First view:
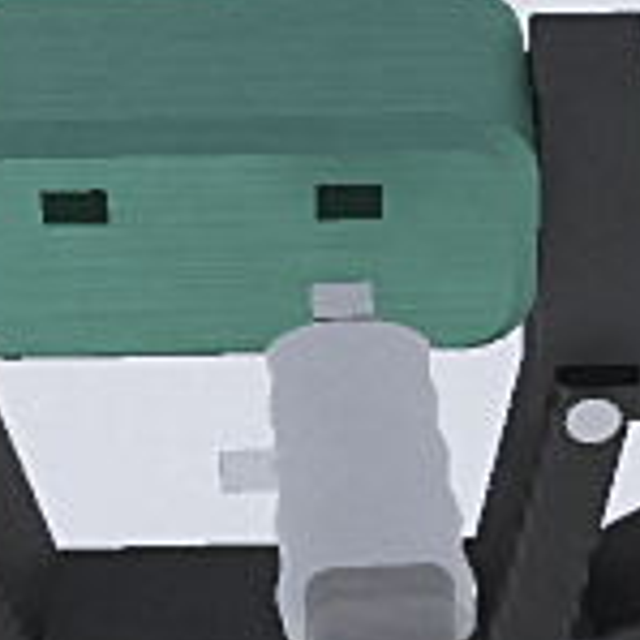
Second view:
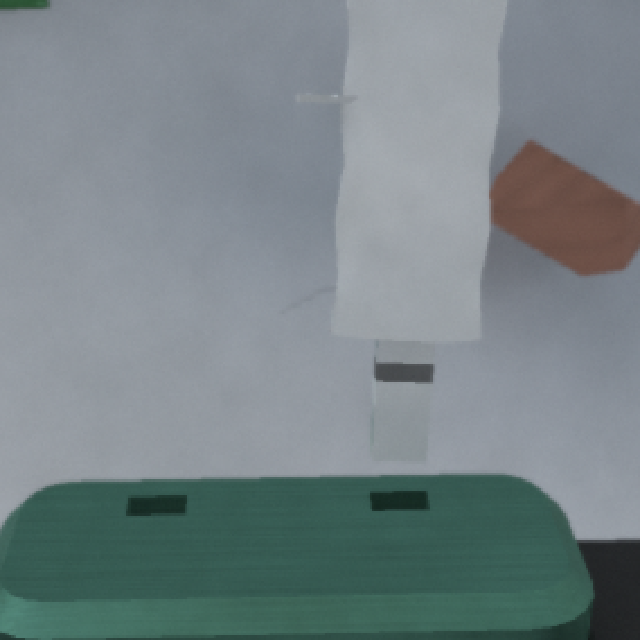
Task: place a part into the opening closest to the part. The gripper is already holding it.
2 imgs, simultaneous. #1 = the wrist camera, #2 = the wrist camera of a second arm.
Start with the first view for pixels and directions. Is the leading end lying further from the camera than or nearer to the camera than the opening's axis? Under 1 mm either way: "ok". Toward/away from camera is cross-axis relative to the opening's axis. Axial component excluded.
further
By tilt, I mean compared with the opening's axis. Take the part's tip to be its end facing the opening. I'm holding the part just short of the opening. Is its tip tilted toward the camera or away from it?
Away from the camera.
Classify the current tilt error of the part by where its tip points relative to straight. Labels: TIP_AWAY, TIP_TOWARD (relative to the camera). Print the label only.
TIP_AWAY
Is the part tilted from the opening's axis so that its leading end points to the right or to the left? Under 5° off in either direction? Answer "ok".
ok
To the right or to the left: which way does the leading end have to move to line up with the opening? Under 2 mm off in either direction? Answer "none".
none
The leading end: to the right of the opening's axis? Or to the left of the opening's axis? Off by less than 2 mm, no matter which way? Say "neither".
neither
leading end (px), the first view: (341, 298)
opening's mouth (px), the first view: (348, 202)
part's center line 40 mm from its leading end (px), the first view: (373, 568)
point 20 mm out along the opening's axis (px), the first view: (349, 369)
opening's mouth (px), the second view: (399, 500)
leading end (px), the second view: (397, 457)
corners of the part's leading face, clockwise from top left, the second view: (369, 452), (423, 454), (426, 462), (371, 460)
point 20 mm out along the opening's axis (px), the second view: (406, 271)
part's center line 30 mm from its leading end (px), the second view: (423, 51)
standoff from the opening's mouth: 6 mm
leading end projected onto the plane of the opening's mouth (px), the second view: (395, 526)
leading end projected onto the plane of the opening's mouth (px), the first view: (341, 248)
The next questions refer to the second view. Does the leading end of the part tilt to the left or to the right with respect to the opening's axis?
left
